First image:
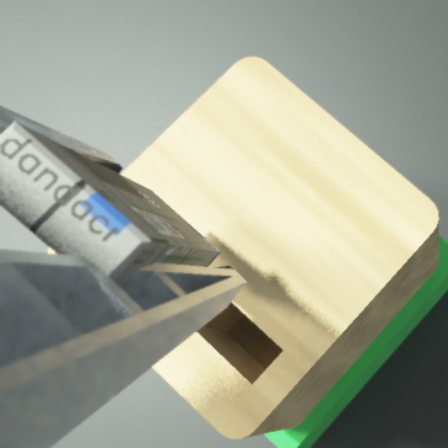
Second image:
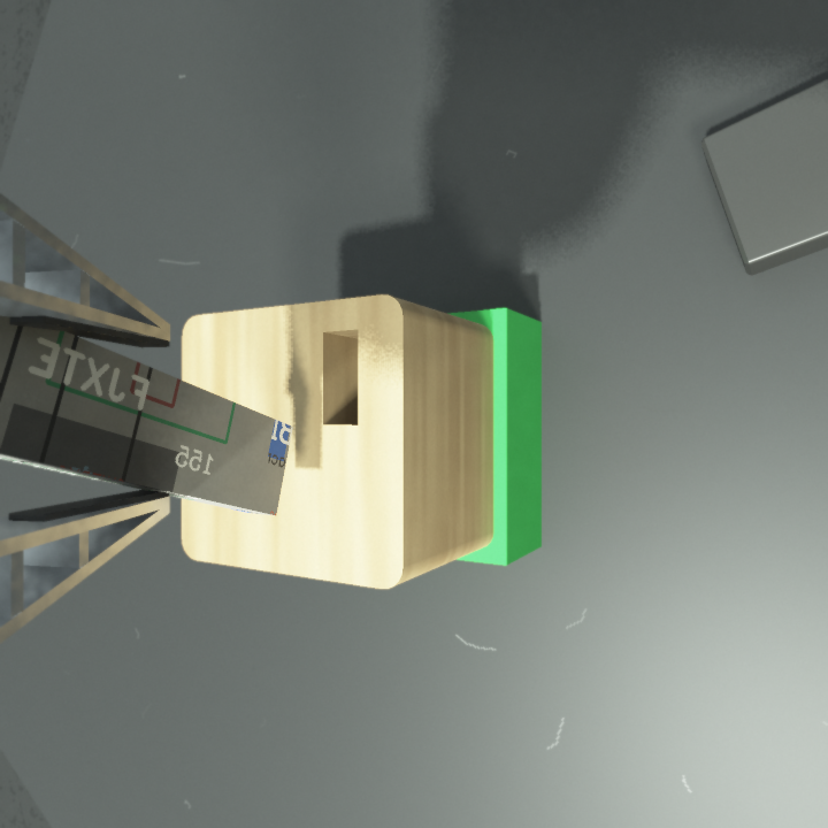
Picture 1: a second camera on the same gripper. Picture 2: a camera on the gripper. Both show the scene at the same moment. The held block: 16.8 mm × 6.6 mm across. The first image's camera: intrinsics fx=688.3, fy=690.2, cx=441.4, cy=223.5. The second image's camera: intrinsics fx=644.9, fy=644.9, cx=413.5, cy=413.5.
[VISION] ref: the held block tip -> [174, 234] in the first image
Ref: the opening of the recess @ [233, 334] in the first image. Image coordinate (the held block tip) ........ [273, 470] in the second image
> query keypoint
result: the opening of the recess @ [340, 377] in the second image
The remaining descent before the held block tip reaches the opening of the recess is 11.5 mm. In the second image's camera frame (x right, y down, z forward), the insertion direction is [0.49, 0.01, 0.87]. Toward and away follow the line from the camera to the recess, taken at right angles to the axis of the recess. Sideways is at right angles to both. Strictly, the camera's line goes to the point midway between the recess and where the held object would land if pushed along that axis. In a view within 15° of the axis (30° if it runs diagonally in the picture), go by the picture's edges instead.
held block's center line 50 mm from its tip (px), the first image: [95, 216]
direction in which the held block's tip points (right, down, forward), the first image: [-0.20, 0.06, 0.98]
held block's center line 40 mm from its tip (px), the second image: [82, 410]
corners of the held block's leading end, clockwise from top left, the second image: [270, 430], [291, 430], [276, 512], [254, 510]
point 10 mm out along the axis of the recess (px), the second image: [308, 375]
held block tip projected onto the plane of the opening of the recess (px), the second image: [311, 466]
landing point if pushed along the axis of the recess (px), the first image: [195, 248]
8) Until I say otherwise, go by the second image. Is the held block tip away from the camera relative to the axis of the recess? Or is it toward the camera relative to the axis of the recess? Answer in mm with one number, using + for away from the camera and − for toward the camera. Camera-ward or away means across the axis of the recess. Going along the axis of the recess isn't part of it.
7.4
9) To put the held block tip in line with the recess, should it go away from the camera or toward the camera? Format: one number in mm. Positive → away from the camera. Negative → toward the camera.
-7.4
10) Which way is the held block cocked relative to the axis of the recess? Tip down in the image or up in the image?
down
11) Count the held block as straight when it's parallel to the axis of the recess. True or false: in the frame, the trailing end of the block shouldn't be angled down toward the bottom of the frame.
False
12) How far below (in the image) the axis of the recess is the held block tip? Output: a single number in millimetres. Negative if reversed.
17.8
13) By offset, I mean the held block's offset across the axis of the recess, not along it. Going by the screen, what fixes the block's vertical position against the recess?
Bring it higher
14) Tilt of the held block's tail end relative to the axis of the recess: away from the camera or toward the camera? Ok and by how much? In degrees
toward, 0.6 degrees
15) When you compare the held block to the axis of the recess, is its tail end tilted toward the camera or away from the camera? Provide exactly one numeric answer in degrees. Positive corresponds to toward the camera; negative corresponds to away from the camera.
0.6
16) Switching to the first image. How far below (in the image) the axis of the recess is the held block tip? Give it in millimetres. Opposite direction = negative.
-11.9
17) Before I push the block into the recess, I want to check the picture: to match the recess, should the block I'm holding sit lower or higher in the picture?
lower
